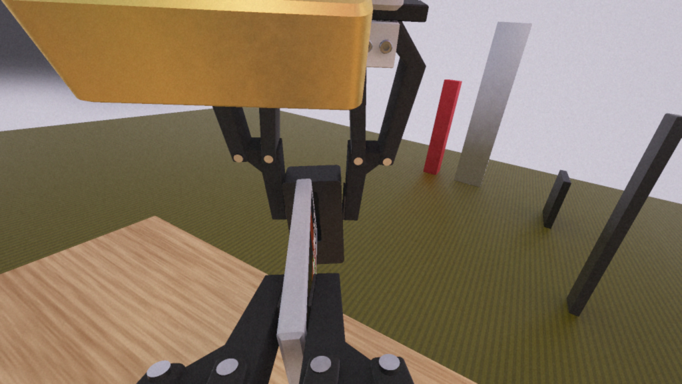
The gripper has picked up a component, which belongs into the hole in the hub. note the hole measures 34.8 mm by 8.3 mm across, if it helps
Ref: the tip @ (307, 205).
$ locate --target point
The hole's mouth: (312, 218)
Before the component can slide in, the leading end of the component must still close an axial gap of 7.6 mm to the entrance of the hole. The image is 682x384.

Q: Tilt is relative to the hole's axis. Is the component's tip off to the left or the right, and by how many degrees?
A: The left, 3°

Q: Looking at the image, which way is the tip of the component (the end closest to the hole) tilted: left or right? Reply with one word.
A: left

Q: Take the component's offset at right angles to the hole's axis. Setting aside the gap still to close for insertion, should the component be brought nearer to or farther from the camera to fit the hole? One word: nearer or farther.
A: farther

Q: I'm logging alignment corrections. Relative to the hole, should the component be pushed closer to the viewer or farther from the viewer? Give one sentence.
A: It should be pushed farther from the viewer.

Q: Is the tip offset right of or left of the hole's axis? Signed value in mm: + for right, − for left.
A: -3.6

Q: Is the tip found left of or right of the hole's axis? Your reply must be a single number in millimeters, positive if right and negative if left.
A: -3.6

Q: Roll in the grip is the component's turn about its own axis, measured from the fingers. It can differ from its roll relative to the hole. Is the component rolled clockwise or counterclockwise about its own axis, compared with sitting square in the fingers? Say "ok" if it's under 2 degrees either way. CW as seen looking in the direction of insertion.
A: ok

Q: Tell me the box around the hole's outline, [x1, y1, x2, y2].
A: [302, 192, 321, 241]

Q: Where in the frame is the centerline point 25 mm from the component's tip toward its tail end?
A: (305, 235)

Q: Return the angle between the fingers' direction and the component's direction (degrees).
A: 17

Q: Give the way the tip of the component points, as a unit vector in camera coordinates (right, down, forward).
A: [-0.07, -0.52, 0.85]

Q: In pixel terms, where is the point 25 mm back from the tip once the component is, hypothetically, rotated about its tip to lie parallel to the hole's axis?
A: (303, 235)
